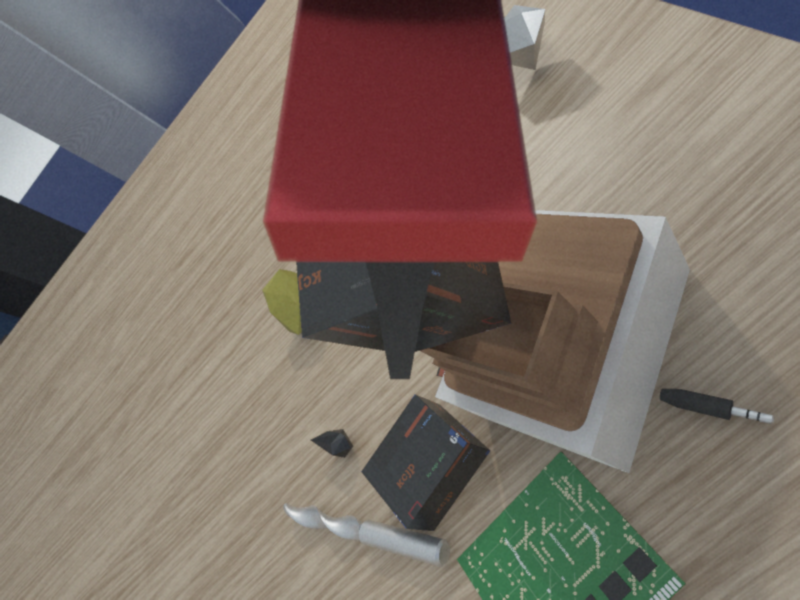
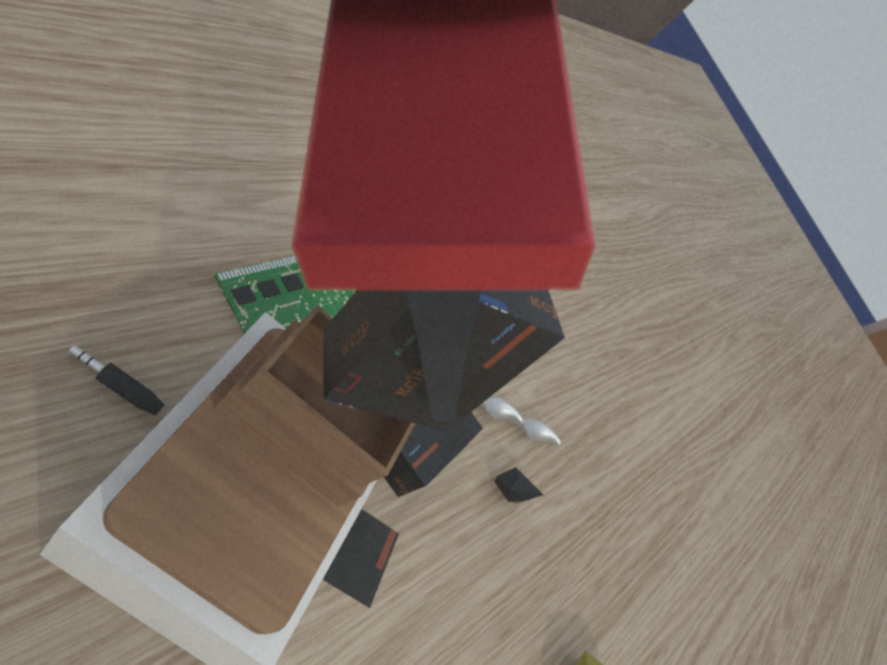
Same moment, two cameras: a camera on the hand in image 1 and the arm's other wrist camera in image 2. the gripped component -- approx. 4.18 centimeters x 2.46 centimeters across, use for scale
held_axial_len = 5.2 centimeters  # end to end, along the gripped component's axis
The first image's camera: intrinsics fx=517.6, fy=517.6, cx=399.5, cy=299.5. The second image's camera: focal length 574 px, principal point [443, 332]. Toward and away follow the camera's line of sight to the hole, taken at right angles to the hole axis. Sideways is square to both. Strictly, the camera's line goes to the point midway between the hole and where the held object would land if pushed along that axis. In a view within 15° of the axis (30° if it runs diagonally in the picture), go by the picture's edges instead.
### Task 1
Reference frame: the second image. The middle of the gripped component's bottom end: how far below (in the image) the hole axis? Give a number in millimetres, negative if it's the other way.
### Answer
5
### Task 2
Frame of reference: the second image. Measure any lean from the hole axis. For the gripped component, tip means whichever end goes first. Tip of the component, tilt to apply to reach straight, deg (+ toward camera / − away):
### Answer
-9.0°
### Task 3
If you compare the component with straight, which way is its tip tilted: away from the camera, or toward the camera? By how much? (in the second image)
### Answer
Toward the camera, 9.0 degrees
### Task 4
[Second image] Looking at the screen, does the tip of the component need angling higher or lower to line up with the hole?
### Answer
Higher
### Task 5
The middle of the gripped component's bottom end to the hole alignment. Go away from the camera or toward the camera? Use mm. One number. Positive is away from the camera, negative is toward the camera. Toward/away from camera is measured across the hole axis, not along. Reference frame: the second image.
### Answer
-2
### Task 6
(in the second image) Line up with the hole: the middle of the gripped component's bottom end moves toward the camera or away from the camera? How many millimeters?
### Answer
toward, 2 mm
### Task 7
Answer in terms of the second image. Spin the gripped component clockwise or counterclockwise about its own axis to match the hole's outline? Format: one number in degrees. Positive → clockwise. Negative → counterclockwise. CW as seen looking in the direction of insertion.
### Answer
28.1
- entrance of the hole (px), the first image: [480, 321]
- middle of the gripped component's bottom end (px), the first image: [450, 306]
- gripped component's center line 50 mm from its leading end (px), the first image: [354, 275]
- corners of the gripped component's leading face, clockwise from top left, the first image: [398, 291], [496, 253], [511, 323], [407, 354]
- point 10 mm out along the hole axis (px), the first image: [466, 312]
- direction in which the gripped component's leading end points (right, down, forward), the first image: [0.60, 0.18, 0.78]
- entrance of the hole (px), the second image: [351, 387]
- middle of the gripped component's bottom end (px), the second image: [385, 382]
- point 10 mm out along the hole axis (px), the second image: [367, 375]
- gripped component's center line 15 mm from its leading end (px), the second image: [413, 355]
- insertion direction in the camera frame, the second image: [-0.59, 0.41, 0.69]
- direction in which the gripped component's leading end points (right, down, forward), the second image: [-0.60, 0.57, 0.56]
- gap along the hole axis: 13 mm
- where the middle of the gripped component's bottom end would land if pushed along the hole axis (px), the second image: [363, 397]
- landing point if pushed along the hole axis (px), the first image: [469, 319]
